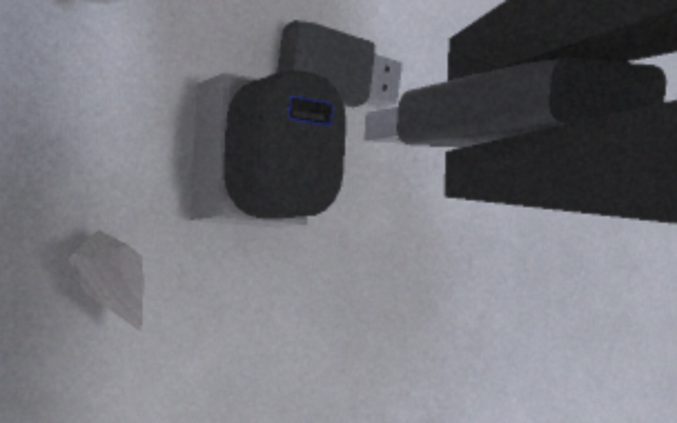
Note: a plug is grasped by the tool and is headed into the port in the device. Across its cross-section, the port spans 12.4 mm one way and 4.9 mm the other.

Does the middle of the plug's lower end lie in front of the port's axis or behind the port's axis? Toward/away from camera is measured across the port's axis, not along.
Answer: in front
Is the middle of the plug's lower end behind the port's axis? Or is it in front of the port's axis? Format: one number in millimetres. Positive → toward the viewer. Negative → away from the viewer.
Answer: 35.8
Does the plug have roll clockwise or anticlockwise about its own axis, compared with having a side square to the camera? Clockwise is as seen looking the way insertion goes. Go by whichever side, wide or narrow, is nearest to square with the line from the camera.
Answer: clockwise
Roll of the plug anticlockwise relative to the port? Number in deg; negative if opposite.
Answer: 3
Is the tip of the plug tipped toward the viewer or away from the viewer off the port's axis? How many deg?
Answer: away, 10°
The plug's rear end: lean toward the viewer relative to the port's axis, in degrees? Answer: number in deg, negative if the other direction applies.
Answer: 10
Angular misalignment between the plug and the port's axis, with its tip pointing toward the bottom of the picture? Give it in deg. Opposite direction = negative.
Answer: -1
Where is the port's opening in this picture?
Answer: (310, 111)
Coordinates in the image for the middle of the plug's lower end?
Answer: (397, 128)
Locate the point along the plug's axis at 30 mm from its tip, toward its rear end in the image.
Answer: (546, 103)
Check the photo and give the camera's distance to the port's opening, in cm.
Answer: 21.5 cm
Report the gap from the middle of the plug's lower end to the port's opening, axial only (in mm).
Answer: 59.6 mm
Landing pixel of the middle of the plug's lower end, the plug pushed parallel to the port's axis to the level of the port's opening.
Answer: (194, 172)
